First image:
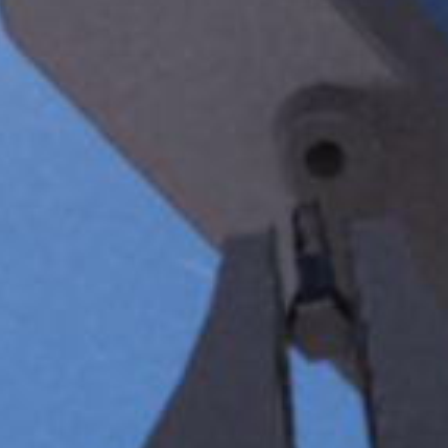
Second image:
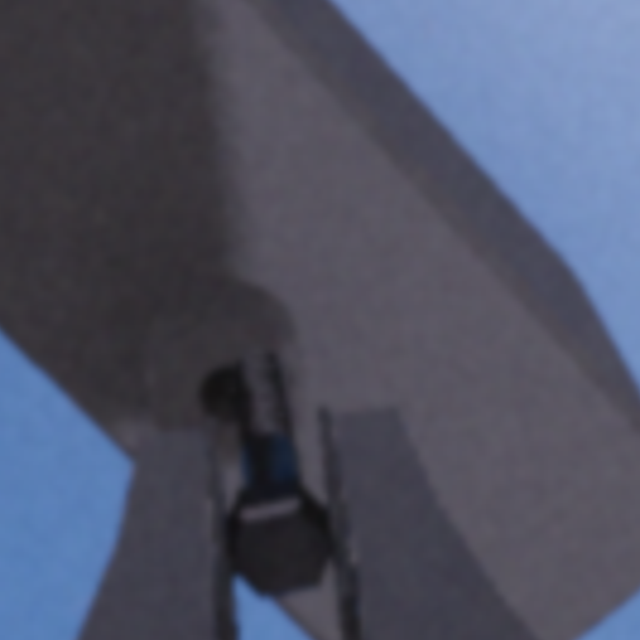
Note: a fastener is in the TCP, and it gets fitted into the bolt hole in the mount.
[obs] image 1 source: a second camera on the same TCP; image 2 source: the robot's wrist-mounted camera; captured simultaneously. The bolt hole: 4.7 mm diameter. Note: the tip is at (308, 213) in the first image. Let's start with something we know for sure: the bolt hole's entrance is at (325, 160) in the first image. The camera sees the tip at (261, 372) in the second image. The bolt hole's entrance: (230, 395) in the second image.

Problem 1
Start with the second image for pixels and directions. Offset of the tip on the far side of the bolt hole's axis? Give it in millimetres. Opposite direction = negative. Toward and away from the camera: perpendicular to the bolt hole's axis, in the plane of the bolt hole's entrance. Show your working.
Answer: The second image: tip at (261, 372), bolt hole at (230, 395)
The first image: tip at (308, 213), bolt hole at (325, 160)
Let g be the gap along the axis, d the offset away from the second image's camera, and s the offset to the right in the second image
s ≈ 2.5 mm
In the second image it looks -1.1 mm out along the axis: 0.43 g + 0.9 d - 0.01 s = -1.1
In the first image it looks 5.7 mm out along the axis: 0.43 g - 0.89 d + 0.12 s = 5.7
Solving: g = 5.1 mm, d = -3.6 mm
Final answer: -3.6

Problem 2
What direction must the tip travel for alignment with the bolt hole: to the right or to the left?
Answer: left

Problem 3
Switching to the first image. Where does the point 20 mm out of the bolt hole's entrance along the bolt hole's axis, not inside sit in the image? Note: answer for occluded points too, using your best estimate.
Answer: (328, 248)

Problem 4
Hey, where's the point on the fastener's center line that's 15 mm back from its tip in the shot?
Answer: (316, 281)

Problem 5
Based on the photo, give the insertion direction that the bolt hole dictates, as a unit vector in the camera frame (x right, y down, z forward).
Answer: [0.02, -0.39, 0.92]

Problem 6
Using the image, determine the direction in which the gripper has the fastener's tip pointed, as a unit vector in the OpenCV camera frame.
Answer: [-0.02, -0.37, 0.93]

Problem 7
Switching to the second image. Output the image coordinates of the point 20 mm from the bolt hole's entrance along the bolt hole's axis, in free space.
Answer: (253, 526)

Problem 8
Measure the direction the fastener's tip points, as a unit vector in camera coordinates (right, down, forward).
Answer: [-0.02, -0.37, 0.93]

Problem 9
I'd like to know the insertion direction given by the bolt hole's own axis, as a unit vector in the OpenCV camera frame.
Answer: [-0.06, -0.35, 0.94]

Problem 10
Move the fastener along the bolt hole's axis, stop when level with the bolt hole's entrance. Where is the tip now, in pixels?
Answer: (255, 343)

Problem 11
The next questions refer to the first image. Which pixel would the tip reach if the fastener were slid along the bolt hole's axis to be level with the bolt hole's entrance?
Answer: (308, 192)
